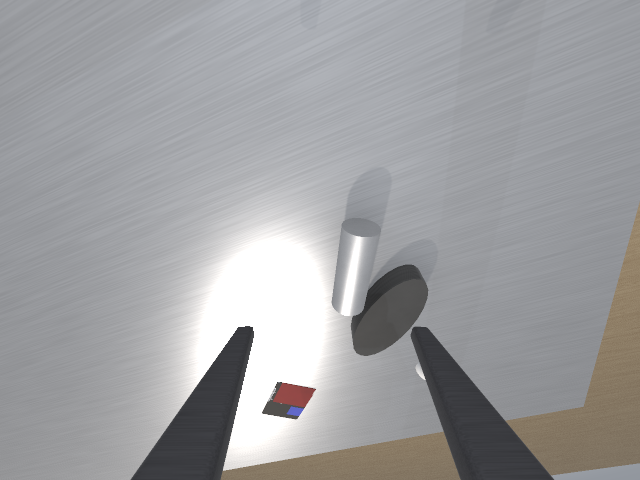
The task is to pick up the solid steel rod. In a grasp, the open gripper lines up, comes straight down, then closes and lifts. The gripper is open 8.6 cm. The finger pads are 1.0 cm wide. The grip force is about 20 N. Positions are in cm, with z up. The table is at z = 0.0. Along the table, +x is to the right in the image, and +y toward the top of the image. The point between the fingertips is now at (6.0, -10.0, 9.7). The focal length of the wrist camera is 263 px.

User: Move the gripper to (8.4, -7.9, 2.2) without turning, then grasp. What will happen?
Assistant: It slips out of the fingers as they lift.

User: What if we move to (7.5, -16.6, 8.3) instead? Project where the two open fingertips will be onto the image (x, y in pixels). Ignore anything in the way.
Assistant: (290, 376) and (409, 376)

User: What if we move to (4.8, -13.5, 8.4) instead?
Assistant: (246, 350) and (377, 350)

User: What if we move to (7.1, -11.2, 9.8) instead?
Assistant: (275, 346) and (426, 346)

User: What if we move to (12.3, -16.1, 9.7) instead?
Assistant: (360, 391) and (488, 391)
